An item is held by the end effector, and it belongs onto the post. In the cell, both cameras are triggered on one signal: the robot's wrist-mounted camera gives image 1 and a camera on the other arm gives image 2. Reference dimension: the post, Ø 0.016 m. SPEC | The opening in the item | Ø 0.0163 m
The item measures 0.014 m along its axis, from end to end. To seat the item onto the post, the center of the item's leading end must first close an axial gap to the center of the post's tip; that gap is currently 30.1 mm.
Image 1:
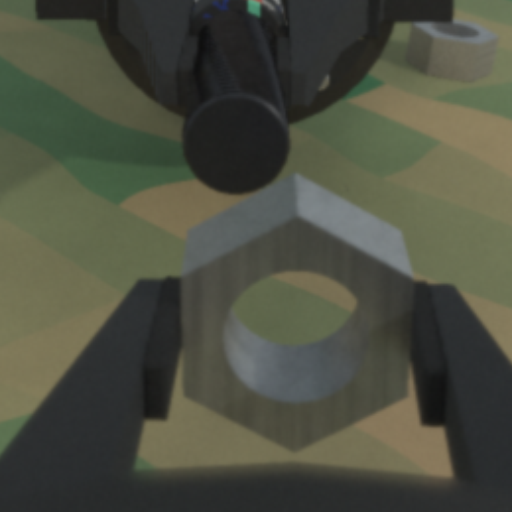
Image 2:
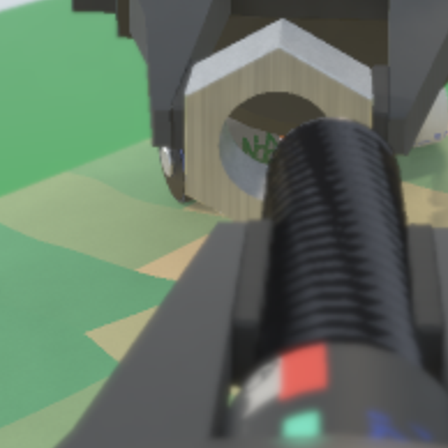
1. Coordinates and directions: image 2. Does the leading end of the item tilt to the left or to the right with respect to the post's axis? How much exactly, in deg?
Left, 1°
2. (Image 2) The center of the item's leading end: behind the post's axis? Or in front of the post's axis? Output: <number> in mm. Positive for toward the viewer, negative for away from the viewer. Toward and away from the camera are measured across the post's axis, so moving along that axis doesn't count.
-8.1
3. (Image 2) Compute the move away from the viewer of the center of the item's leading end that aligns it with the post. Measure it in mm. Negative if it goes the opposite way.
-8.1
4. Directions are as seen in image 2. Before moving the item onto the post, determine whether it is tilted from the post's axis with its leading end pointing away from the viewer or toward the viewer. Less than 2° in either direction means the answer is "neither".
neither
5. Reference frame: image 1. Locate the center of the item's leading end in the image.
(293, 285)
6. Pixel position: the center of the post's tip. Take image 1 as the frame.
(236, 145)
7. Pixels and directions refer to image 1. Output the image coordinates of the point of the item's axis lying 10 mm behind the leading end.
(295, 323)
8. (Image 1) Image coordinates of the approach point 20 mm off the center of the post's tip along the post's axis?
(236, 194)
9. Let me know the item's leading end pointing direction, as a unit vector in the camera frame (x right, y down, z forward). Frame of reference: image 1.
[0.00, -0.30, 0.95]
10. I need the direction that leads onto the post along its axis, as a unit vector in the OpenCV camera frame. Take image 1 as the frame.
[-0.02, -0.29, 0.96]
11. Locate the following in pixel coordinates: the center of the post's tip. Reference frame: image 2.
(332, 177)
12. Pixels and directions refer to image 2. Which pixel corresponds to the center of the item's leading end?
(277, 147)
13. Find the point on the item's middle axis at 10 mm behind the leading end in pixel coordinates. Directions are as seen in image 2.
(280, 123)
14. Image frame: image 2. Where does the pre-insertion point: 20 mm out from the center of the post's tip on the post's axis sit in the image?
(330, 118)
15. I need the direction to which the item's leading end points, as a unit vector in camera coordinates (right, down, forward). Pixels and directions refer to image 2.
[-0.03, 0.28, -0.96]
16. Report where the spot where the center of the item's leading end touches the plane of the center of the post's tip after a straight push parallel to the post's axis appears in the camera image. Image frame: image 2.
(272, 239)
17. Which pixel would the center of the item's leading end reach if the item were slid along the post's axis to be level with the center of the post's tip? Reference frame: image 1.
(284, 198)
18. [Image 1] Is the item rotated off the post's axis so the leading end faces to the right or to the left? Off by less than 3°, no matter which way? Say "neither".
neither
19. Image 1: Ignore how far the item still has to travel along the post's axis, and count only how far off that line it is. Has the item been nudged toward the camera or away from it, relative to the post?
Away from it
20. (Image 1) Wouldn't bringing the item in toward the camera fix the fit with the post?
Yes
